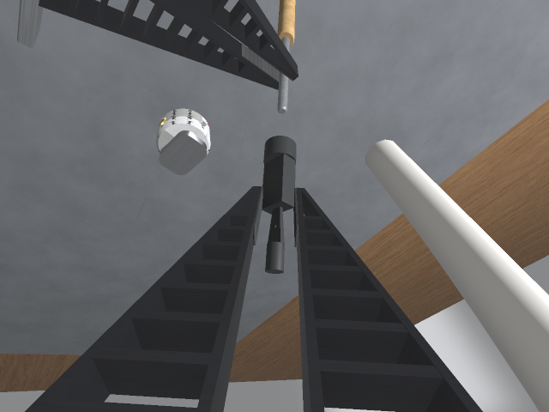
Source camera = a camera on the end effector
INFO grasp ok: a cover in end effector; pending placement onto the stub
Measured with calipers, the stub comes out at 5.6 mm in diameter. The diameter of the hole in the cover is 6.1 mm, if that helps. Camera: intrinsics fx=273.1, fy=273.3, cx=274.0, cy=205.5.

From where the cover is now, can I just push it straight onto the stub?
Yes. It's lined up and straight, so guide it straight on.
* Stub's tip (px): [282, 111]
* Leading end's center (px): [280, 145]
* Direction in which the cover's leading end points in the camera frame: [0.05, -0.89, 0.45]
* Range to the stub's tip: 16.2 cm
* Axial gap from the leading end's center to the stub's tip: 24 mm
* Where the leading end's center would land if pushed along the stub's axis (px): [282, 111]
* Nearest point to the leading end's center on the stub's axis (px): [280, 145]
